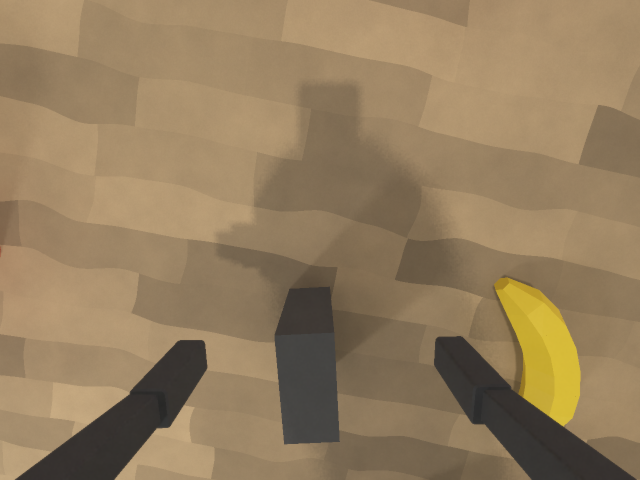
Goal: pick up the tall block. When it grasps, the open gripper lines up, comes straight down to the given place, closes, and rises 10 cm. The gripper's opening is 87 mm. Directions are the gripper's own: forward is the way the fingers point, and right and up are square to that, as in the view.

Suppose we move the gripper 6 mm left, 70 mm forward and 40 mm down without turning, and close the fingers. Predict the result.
It's held firmly, and lifts cleanly.

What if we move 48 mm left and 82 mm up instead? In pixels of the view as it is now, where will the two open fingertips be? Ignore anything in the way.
[41, 133] and [301, 128]

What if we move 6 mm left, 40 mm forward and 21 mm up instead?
[223, 271] and [393, 269]
